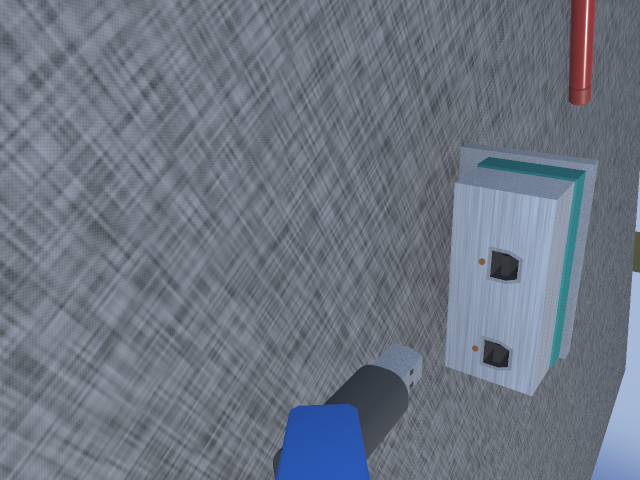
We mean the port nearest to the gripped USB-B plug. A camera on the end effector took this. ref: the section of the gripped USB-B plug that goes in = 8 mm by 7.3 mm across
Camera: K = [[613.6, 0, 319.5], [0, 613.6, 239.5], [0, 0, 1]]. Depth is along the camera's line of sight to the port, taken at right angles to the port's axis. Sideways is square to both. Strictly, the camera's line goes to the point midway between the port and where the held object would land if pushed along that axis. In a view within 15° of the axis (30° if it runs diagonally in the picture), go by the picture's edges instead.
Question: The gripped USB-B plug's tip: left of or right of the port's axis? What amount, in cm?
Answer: 0.1 cm left
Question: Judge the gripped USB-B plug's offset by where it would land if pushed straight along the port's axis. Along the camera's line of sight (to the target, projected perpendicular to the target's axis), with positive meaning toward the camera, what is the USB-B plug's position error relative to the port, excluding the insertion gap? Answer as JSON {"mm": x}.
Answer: {"mm": -2}
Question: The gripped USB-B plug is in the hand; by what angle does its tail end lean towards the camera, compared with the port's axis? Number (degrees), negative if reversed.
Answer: 2
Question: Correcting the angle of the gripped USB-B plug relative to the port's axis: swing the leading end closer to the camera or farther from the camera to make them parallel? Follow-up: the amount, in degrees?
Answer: 2° closer
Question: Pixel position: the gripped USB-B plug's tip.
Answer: (407, 361)
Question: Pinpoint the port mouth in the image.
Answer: (504, 266)
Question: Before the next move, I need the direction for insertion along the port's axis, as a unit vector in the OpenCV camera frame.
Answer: [0.58, -0.36, 0.73]
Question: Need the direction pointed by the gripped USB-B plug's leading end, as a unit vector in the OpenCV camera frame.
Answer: [0.55, -0.35, 0.76]
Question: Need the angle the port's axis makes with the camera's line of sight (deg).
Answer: 31
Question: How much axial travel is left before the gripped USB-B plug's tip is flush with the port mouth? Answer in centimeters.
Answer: 5.5 cm
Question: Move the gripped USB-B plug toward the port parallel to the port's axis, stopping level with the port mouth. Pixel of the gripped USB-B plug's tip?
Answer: (497, 266)
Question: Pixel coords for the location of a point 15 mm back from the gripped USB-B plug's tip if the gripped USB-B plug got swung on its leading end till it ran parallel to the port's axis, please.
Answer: (374, 396)
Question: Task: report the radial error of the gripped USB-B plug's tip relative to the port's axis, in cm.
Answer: 0.2
